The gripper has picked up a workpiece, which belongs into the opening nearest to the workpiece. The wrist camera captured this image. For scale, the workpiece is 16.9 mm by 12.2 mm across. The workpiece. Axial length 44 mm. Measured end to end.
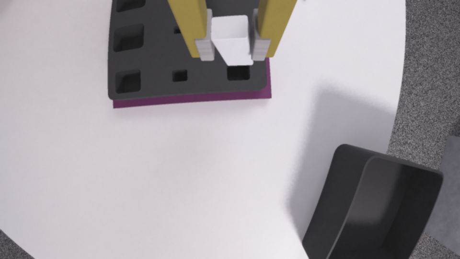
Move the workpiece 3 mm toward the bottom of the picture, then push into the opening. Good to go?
Not yet. Swing the workpiece's back end 8.8 degrees right and 4.4 degrees toward the bottom of the picture, pivoting on its tip. Twist it 2.8 degrees counterclockwise, as seen from its back end. Then make that move, and guide it straight in.
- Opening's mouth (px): [238, 71]
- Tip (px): [239, 56]
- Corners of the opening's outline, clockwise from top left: [226, 63], [249, 62], [250, 79], [227, 80]
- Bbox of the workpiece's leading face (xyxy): [226, 47, 253, 65]
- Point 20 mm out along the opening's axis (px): [239, 67]
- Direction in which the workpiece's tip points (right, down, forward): [0.16, -0.02, 0.99]
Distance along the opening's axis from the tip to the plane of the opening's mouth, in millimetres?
Unclear from nearly end-on: roughly 35 to 55 mm. A look from the side would help.
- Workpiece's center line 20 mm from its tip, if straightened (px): [241, 48]
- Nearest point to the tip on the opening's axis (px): [240, 60]
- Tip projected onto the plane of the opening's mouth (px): [237, 68]
